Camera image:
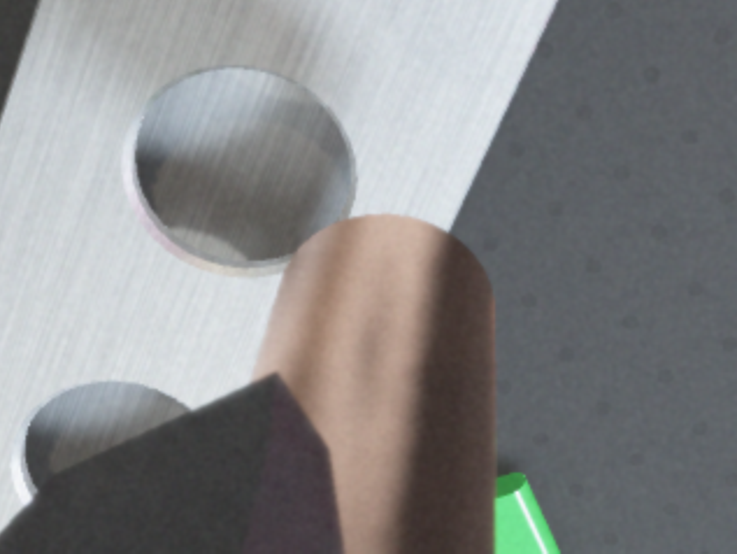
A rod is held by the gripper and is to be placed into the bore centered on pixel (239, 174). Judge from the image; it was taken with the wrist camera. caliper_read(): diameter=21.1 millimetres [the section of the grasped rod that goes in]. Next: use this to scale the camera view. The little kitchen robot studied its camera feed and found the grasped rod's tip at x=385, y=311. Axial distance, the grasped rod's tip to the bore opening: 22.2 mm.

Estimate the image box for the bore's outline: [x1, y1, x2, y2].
[129, 71, 350, 271]

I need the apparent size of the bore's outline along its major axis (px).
223 px

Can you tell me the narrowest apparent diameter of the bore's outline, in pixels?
197 px

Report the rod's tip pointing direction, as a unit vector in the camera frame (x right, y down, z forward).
[0.00, -0.31, 0.95]

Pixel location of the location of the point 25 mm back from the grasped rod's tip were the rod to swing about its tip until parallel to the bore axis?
x=359, y=491

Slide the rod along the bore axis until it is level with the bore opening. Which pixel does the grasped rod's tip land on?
x=401, y=203

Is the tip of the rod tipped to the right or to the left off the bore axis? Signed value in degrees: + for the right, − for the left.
0

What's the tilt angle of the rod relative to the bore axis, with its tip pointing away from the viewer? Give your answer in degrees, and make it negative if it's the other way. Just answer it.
0

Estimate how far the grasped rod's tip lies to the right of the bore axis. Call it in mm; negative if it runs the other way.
18.3

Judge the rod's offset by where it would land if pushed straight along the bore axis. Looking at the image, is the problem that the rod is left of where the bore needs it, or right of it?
It's right of it.
